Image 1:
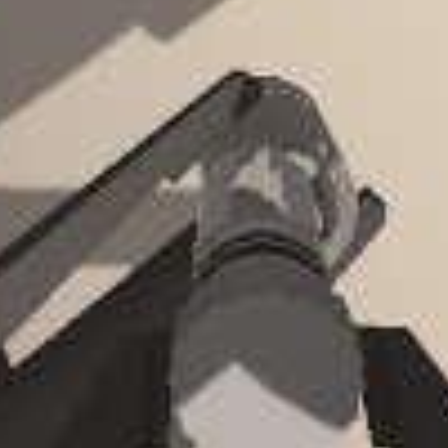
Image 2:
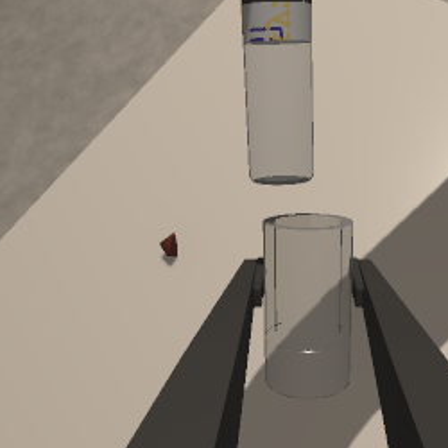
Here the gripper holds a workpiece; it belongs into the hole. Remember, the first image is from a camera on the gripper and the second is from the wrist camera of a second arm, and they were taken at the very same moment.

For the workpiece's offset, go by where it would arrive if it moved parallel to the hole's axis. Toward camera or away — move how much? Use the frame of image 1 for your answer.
5.0 mm away from the camera.
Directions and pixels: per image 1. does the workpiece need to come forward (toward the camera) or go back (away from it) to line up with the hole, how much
back, 5.0 mm
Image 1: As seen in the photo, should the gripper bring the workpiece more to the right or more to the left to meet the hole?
It should bring it more to the right.
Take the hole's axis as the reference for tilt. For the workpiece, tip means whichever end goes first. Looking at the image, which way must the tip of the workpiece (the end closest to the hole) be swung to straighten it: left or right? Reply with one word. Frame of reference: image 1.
left
